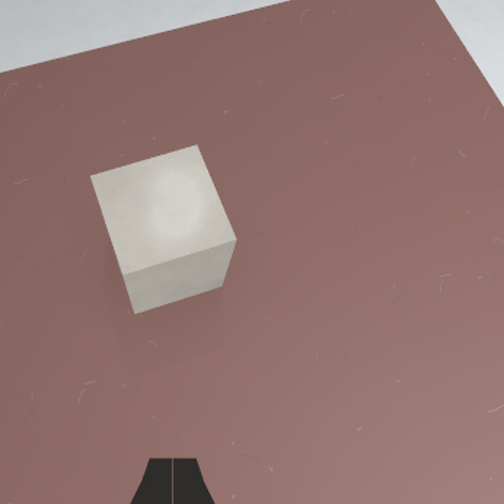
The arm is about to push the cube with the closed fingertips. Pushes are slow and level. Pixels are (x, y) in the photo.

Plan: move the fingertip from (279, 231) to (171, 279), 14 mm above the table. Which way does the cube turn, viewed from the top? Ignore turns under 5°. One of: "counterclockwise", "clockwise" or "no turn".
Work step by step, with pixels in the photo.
In the photo, it goes mostly left.
The center of mass is at (163, 237). Projected to the push's height, it's at (163, 249).
The push's line passes below the center of mass.
Pushing left, below the center of mass, turns it clockwise.
Answer: clockwise
